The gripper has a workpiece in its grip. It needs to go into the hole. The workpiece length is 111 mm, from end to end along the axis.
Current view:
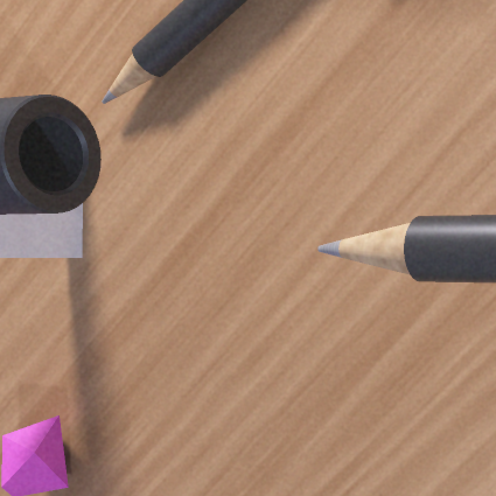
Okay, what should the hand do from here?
Shift the workpiece 16.1 mm toward the top of the picture and 6.0 mm toward the viewer. Then guide it straight in.

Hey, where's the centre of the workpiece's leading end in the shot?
[319, 248]

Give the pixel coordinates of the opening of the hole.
[55, 154]

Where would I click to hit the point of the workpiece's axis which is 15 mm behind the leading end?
[404, 248]

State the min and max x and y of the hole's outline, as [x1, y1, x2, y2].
[22, 116, 85, 191]

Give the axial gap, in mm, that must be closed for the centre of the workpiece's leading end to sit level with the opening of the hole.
47.7 mm

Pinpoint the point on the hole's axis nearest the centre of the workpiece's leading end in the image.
[290, 142]

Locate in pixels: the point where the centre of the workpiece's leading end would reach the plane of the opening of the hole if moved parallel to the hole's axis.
[89, 248]
